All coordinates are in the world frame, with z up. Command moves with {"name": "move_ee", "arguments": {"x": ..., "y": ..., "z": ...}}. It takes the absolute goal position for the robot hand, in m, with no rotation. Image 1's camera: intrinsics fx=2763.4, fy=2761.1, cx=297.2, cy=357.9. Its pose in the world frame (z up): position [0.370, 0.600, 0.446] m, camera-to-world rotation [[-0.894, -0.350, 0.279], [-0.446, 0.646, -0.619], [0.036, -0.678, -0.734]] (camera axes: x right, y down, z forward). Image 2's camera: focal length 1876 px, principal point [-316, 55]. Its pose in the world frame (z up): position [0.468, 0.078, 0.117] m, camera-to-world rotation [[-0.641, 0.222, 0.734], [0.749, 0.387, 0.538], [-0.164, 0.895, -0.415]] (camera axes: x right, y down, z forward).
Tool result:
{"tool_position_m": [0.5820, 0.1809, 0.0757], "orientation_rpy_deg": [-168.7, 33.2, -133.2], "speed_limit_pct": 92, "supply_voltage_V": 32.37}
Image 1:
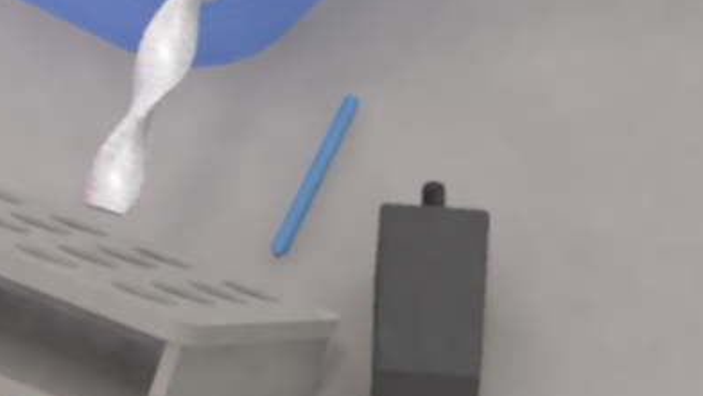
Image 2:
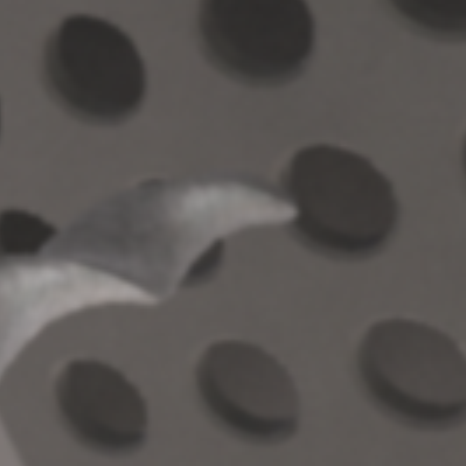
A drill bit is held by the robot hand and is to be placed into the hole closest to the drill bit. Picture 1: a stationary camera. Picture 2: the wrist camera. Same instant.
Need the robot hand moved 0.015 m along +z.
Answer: {"name": "move_ee", "arguments": {"x": 0.5820, "y": 0.1809, "z": 0.0907}}
